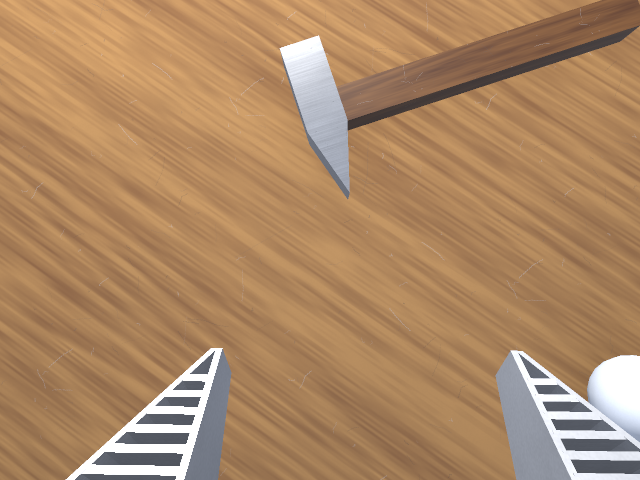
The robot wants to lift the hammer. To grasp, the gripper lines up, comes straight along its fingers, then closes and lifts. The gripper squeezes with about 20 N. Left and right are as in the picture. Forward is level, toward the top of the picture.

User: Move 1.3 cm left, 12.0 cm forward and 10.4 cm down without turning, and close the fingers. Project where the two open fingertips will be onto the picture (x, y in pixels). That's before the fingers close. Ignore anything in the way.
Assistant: (254, 114) and (399, 113)

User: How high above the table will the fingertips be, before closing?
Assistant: 2.6 cm

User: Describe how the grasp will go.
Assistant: It's held firmly, and lifts cleanly.

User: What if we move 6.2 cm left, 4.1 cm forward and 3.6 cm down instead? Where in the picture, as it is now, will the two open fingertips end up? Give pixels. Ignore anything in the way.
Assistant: (100, 239) and (306, 240)

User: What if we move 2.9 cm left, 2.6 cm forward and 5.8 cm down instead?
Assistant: (196, 275) and (382, 276)

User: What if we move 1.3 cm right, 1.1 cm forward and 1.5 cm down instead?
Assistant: (275, 320) and (521, 321)

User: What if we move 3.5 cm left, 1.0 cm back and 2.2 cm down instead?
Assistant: (145, 376) and (379, 378)
